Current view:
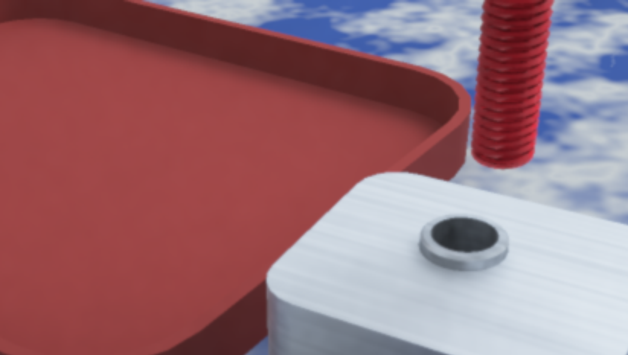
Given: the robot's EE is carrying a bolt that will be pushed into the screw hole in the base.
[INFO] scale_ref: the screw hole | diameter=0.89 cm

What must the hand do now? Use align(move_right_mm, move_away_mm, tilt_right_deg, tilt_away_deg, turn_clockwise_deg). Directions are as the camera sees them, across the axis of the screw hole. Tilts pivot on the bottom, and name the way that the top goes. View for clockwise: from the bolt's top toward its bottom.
align(-3.4, -1.5, 2, 4, 0)
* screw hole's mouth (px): (464, 234)
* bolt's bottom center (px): (502, 154)
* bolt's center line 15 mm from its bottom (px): (513, 41)
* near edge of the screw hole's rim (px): (462, 252)
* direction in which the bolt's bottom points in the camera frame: [0.09, 0.74, 0.67]
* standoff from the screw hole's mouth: 11.3 mm
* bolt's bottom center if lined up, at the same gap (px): (473, 157)
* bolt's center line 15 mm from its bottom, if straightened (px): (517, 38)
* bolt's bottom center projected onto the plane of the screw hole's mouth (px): (491, 230)
